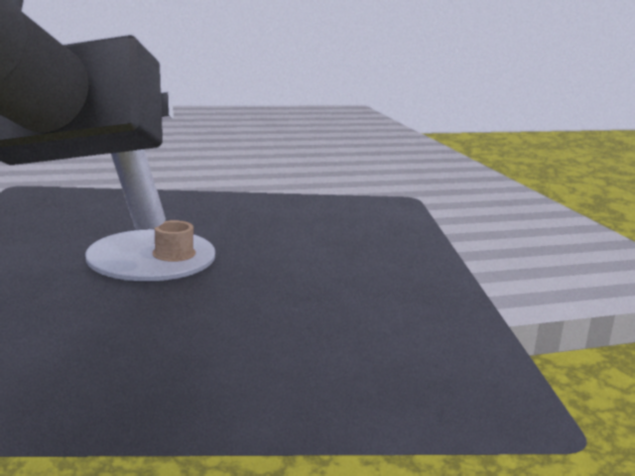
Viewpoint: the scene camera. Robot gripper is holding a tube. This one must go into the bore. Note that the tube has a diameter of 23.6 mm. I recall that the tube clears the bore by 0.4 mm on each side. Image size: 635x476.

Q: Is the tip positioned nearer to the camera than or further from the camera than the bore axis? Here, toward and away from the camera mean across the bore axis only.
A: nearer
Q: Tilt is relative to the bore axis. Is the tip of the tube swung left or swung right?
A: It's swung right.
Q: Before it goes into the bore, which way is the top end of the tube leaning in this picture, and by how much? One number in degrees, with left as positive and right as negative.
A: 14°
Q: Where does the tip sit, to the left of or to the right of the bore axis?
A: left
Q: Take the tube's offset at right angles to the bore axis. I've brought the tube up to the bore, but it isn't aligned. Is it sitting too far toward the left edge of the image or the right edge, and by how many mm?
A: The left edge, 18.1 mm
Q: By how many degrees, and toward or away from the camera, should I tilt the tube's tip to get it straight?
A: 7 degrees, toward the camera.
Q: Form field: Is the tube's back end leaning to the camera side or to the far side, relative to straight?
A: The back end leans 7° to the camera side.
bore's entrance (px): (173, 226)
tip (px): (149, 222)
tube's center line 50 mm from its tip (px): (130, 162)
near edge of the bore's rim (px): (174, 232)
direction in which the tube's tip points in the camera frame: [0.16, 0.86, 0.49]
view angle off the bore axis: 70°
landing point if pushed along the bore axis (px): (150, 239)
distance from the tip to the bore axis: 33.3 mm
